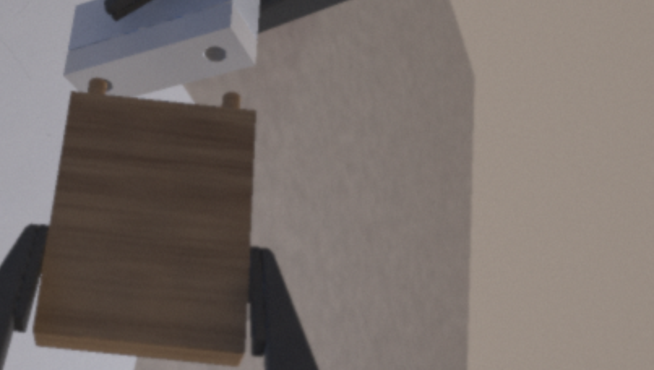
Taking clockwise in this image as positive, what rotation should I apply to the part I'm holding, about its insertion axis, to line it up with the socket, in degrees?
-32°
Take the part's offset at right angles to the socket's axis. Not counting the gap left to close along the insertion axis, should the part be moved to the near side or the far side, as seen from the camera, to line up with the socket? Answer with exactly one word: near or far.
far
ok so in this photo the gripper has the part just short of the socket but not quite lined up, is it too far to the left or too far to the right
too far to the right
